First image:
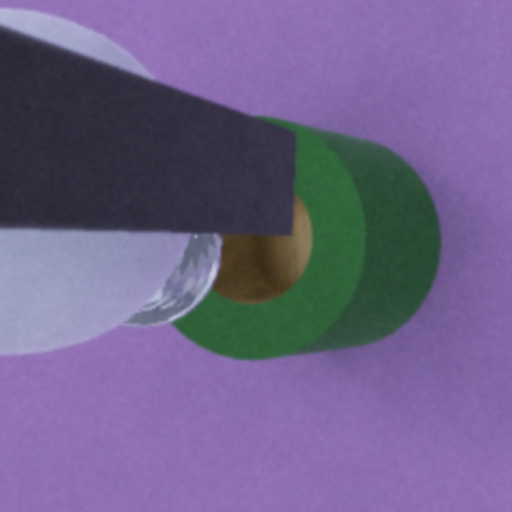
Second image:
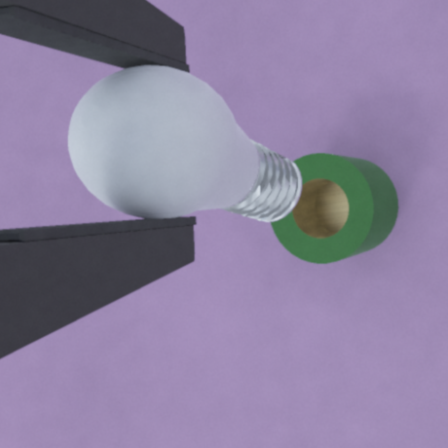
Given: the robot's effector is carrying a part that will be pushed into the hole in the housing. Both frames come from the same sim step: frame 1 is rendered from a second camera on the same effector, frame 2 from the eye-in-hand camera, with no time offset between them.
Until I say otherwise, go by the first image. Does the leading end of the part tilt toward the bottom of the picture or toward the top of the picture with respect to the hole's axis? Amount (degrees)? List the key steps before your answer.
Leading end at (146, 254)
10 mm back along its center line: (109, 234)
If it were straight, that would be at (76, 253)
The difference has a component of 19.9 px toward the top of the picture
At about 11.93 px/mm, that's 19.9 / 11.93 = 1.7 mm
Its rear end leans asin(1.7 / 10) = 10° that way, so its leading end points toward the bottom of the picture
Answer: 10° down
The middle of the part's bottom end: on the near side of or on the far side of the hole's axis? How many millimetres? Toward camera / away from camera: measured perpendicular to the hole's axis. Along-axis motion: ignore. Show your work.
The first image: leading end at (146, 254), hole at (250, 237)
The second image: leading end at (274, 189), hole at (320, 208)
Let g be the gap along the axis, d the offset away from the first image's camera, and s the offset downward in the first image
s ≈ 2.1 mm
In the first image it looks 9.0 mm out along the axis: 0.48 g + 0.88 d - 0.01 s = 9.0
In the second image it looks -4.6 mm across the axis (down is positive): 1.0 d + 0.03 s = -4.6
Solving: g = 27.3 mm, d = -4.7 mm
Answer: 4.7 mm to the near side
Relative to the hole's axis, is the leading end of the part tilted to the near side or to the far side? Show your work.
Leading end at (146, 254)
10 mm back along its center line: (109, 234)
If it were straight, that would be at (76, 253)
The difference has a component of 27.9 px to the near side
At about 10.78 px/mm, that's 27.9 / 10.78 = 2.6 mm
Its rear end leans asin(2.6 / 10) = 15° that way, so its leading end points to the far side
Answer: Far side
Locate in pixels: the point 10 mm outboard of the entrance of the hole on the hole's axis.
(202, 235)
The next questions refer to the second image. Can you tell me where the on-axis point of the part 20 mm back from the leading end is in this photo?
(201, 160)
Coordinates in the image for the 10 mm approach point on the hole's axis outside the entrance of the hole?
(303, 209)
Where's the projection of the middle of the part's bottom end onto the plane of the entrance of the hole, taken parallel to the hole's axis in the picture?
(326, 189)
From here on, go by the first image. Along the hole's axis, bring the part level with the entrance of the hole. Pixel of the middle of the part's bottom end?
(288, 257)
